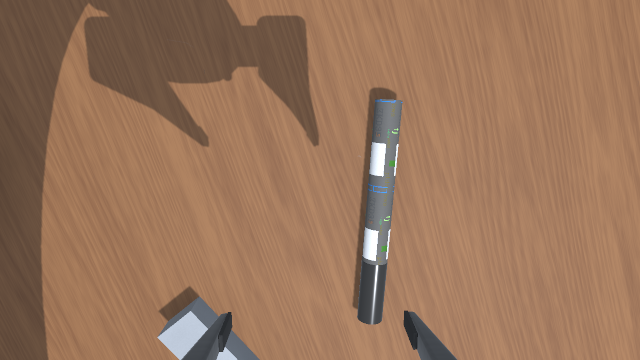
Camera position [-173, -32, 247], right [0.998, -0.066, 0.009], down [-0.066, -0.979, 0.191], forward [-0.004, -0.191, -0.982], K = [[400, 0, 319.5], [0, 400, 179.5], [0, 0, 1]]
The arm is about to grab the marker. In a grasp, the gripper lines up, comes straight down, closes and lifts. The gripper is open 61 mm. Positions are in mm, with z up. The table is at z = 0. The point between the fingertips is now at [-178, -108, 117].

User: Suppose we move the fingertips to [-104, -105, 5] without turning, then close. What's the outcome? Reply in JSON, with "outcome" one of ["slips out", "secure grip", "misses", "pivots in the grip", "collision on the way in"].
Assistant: {"outcome": "collision on the way in"}

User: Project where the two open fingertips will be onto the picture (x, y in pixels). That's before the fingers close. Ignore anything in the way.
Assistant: [386, 212] and [483, 211]

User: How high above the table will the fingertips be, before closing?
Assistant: 5 mm
